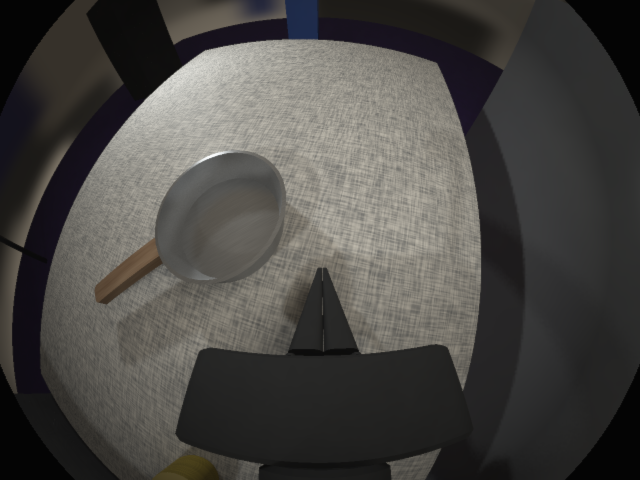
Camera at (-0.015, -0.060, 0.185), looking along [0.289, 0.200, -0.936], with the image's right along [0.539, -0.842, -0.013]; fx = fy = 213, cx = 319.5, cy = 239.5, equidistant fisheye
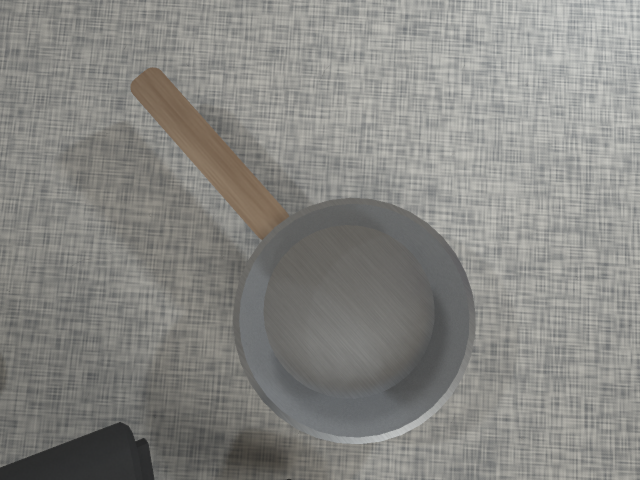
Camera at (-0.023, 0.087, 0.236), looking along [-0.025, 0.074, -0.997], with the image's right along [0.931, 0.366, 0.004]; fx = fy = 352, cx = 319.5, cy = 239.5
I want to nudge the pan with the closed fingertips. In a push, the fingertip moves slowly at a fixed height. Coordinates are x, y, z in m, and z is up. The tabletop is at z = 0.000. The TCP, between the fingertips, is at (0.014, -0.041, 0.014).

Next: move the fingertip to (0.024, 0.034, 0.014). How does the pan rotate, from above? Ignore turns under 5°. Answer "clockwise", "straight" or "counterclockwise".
counterclockwise
